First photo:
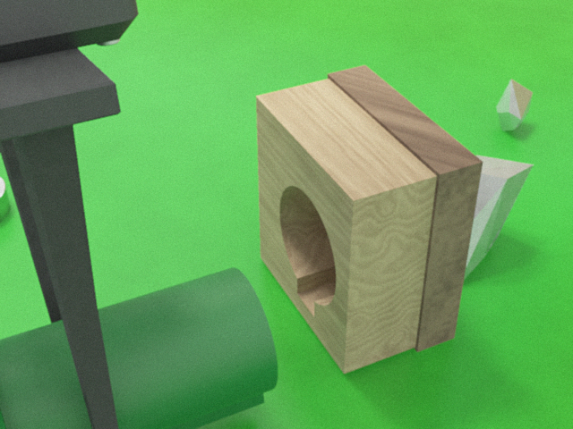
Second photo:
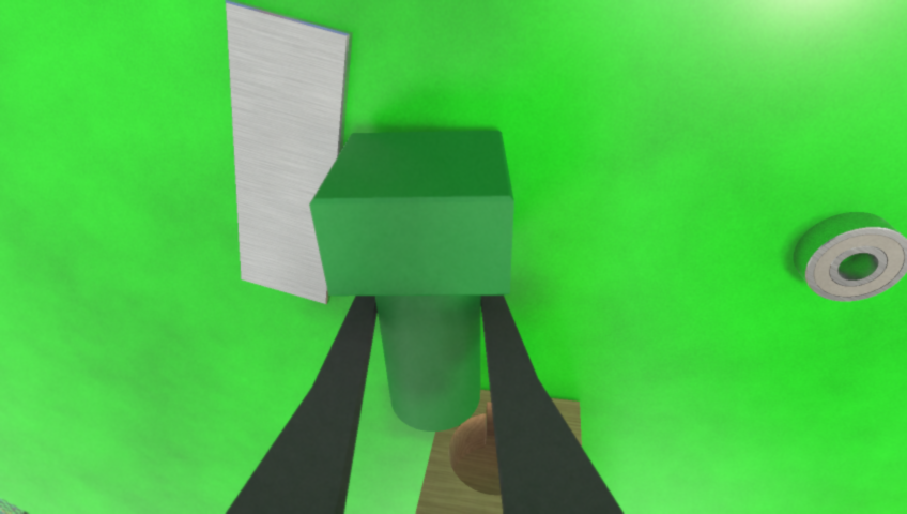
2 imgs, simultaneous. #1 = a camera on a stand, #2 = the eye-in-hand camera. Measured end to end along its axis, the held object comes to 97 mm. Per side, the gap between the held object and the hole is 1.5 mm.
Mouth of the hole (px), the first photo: (306, 245)
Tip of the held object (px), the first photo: (250, 328)
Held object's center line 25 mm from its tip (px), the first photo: (164, 357)
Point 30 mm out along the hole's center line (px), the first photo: (215, 274)
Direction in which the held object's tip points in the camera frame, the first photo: [0.90, -0.26, 0.35]
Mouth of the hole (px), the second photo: (494, 450)
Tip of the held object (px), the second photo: (435, 393)
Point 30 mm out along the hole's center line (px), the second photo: (496, 402)
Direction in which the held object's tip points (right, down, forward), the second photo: [0.03, 0.83, 0.55]
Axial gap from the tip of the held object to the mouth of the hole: 29.3 mm
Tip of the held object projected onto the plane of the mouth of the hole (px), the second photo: (438, 440)
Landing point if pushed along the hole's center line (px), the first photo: (344, 296)
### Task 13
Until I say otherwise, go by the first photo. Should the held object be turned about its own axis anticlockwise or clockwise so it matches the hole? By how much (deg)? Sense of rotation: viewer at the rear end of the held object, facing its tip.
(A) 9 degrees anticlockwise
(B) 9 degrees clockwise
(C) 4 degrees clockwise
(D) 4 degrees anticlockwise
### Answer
B
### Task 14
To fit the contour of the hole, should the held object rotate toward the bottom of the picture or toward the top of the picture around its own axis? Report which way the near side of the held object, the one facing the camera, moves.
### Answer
Down
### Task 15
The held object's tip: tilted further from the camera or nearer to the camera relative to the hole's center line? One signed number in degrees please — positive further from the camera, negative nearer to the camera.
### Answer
0
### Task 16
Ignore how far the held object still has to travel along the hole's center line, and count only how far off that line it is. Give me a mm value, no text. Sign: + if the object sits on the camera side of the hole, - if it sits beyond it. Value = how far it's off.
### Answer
16.1
